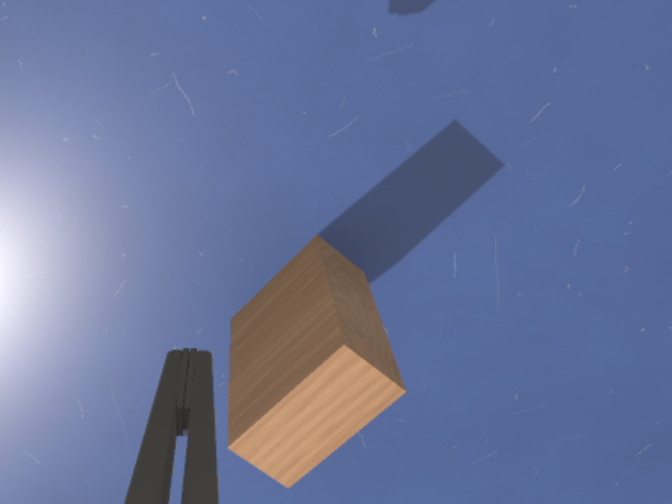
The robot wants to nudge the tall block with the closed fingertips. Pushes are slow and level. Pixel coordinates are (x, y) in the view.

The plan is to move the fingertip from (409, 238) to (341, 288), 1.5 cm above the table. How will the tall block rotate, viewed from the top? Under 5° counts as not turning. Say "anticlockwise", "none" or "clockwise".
none
